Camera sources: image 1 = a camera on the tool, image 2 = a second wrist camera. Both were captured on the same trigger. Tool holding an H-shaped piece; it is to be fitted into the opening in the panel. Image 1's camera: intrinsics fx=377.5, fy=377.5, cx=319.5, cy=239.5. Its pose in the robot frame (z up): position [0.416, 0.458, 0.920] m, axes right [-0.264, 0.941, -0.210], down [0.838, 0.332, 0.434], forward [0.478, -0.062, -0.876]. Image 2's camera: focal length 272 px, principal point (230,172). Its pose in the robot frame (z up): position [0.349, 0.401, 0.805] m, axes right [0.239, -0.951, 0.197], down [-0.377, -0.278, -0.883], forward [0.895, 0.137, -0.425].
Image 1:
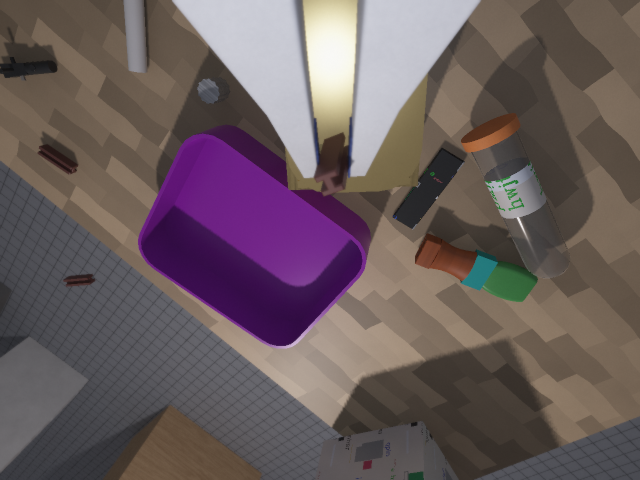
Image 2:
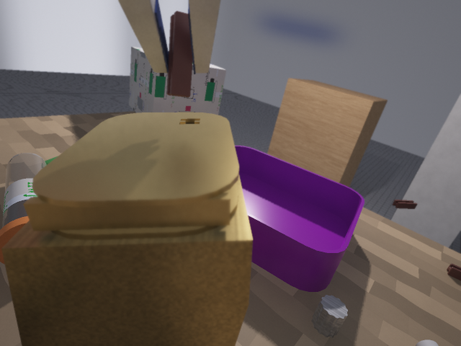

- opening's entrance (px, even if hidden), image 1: (328,154)
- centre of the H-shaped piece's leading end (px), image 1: (337,144)
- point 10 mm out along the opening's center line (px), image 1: (328,160)
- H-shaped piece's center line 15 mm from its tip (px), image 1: (333,163)
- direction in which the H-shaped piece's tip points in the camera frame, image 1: [0.13, -0.62, 0.78]
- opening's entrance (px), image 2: (190,121)
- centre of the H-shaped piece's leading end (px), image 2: (178,96)
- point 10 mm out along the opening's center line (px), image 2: (188,97)
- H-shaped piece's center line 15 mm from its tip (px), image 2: (180,55)
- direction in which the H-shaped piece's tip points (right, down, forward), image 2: [-0.11, 0.97, 0.24]
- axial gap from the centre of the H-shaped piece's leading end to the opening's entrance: 11.9 mm
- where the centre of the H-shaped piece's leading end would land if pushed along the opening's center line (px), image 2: (180,125)
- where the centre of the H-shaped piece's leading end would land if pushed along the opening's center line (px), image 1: (337,138)

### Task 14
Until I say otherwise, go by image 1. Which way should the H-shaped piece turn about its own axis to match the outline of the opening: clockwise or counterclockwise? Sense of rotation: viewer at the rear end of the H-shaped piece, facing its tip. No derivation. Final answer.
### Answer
clockwise

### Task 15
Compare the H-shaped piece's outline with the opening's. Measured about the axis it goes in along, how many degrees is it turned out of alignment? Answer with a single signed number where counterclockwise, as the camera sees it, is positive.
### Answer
+22 degrees

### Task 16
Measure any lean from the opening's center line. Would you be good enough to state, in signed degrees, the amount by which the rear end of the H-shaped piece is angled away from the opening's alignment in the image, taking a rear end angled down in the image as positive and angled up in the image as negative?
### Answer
+12°

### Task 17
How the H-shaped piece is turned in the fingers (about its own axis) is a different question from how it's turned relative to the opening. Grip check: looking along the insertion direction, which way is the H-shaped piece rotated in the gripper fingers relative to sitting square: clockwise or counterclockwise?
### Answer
Counterclockwise

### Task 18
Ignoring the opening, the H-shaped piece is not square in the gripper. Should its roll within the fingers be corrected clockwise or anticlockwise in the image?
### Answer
Clockwise

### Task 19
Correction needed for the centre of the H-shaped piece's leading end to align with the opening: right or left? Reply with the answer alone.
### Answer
left

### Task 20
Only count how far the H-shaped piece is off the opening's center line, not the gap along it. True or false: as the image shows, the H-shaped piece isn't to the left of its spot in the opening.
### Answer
True

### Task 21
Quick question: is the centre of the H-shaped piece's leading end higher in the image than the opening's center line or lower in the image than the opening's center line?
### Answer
higher

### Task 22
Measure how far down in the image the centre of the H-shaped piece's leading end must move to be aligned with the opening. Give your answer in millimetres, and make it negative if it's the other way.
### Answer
6.6

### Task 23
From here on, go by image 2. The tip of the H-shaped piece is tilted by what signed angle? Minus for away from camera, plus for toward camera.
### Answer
+12°

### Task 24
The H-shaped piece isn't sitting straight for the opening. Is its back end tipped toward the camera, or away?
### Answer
Away
